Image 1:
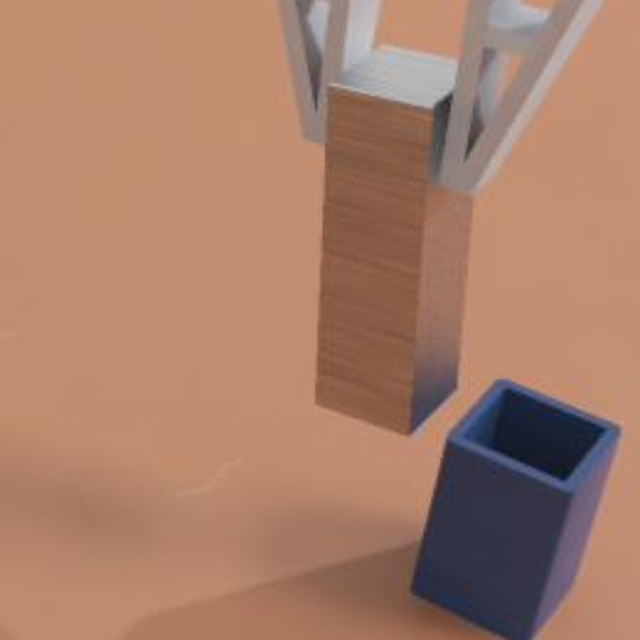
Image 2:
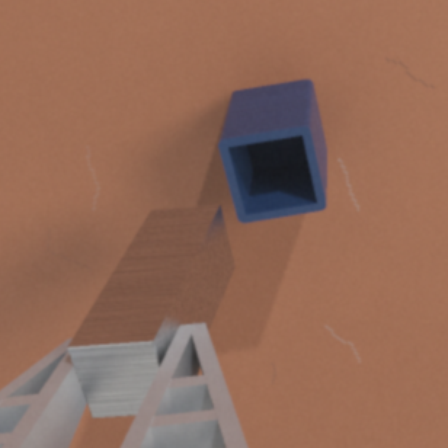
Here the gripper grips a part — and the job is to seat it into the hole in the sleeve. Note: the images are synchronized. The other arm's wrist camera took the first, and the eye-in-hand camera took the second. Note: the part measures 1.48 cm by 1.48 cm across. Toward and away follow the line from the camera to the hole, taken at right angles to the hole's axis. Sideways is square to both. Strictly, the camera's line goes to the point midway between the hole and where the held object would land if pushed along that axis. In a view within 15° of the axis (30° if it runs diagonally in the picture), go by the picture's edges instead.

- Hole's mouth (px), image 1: [534, 432]
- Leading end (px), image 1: [385, 397]
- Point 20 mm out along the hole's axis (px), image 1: [565, 321]
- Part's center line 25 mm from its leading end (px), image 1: [395, 250]
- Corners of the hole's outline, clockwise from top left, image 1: [506, 386], [607, 428], [565, 482], [461, 437]
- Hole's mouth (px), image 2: [273, 175]
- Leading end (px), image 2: [194, 238]
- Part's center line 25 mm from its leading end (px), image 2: [163, 299]
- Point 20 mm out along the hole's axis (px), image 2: [268, 217]
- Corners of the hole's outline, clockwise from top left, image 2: [227, 147], [302, 135], [317, 203], [245, 215]
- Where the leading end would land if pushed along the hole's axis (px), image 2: [195, 232]
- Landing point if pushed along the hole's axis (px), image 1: [382, 412]
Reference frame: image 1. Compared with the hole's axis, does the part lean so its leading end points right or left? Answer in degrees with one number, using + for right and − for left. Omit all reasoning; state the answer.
7
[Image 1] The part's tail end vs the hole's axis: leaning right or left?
Left
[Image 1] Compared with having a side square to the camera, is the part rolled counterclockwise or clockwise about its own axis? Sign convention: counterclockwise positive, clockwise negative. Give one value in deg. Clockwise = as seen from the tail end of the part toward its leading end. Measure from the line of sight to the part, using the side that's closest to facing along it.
-26
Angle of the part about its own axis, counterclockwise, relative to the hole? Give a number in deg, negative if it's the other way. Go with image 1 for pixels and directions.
-2
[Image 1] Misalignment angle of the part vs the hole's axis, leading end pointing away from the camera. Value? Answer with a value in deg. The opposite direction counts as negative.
-2
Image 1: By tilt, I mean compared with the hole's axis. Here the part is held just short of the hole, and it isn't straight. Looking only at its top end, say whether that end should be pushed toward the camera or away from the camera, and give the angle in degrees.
Toward the camera, 2°
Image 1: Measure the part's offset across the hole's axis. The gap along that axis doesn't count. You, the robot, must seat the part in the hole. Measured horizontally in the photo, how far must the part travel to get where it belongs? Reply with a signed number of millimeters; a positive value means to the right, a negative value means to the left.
+21.1 mm
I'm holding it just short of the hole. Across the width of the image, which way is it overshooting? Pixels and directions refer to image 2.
To the left.
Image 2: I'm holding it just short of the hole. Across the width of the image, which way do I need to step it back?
To the right.
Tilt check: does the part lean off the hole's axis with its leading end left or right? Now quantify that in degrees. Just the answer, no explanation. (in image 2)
6 degrees right
